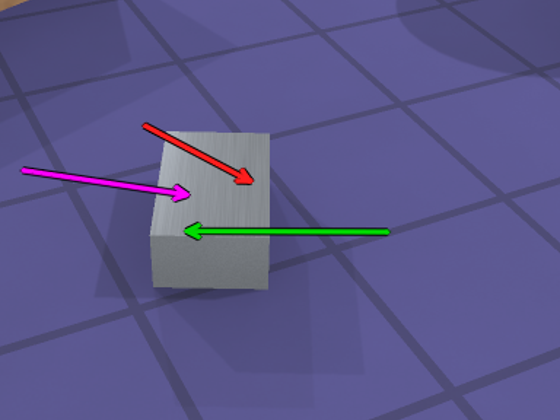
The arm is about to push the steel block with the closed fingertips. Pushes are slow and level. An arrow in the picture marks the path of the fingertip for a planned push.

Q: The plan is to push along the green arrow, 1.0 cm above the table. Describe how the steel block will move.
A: It slides, and turns clockwise by about 40° (seen from above).
